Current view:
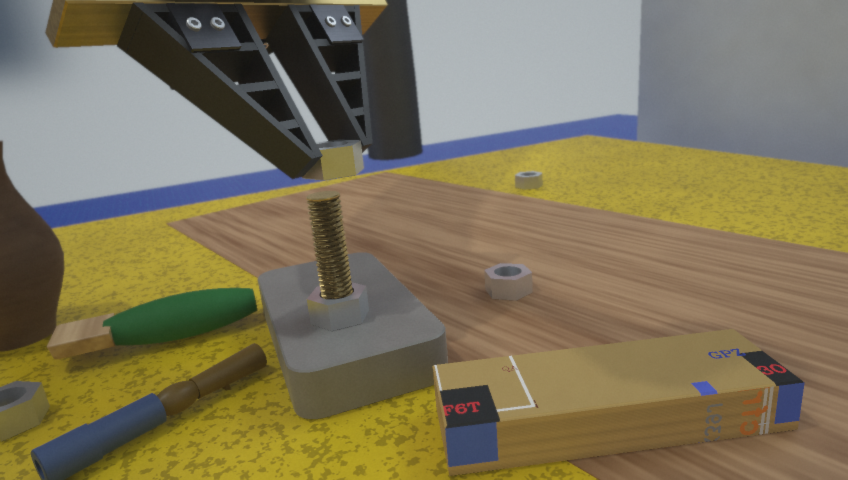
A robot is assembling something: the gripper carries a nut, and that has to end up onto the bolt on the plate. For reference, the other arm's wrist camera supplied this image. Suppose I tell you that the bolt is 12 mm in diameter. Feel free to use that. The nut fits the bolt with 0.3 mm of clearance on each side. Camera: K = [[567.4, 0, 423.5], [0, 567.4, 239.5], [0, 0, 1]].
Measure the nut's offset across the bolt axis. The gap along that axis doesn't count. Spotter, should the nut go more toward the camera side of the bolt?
Yes
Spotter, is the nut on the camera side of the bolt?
No
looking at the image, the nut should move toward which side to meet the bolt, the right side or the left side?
the left side
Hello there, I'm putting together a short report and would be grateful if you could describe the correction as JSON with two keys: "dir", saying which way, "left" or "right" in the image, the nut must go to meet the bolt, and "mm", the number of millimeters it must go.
{"dir": "left", "mm": 5}
